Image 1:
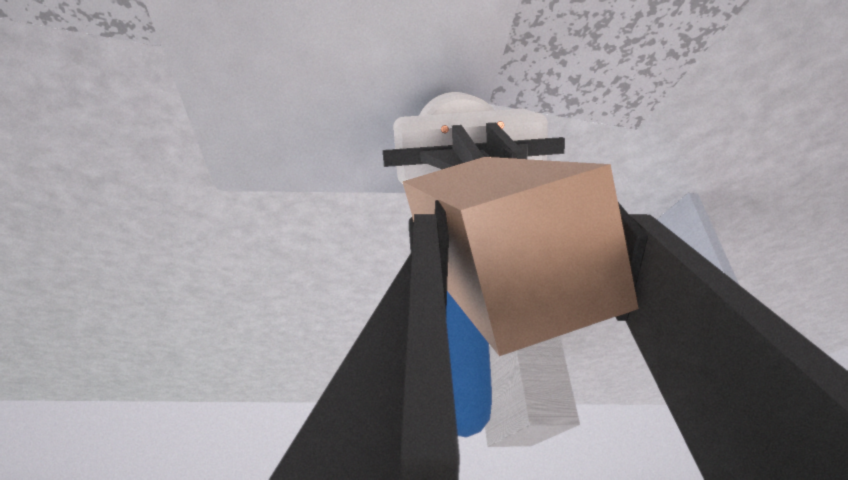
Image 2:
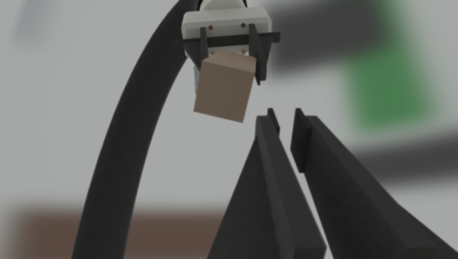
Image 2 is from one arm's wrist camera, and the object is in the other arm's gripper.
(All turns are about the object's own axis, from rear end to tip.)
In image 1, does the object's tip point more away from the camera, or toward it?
Away
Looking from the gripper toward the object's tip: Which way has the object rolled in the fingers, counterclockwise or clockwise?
Counterclockwise
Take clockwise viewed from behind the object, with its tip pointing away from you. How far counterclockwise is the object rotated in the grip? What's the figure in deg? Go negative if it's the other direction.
16
